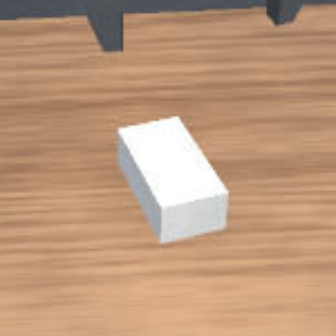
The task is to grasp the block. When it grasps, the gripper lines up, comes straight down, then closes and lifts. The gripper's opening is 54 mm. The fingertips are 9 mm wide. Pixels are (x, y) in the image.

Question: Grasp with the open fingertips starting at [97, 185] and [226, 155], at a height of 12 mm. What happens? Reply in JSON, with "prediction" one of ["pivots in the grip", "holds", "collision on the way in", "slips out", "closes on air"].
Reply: {"prediction": "holds"}
